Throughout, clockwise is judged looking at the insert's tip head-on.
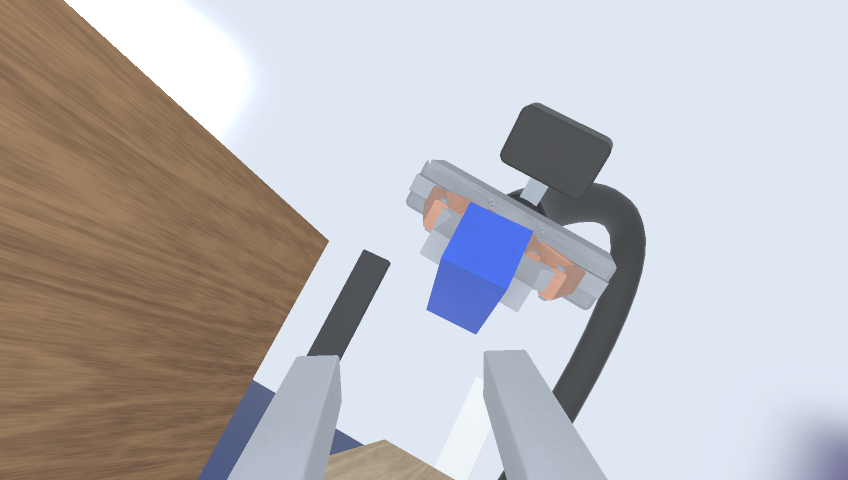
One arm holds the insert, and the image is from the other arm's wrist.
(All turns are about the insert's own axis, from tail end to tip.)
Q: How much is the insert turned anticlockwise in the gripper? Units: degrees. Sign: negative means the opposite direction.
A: 6
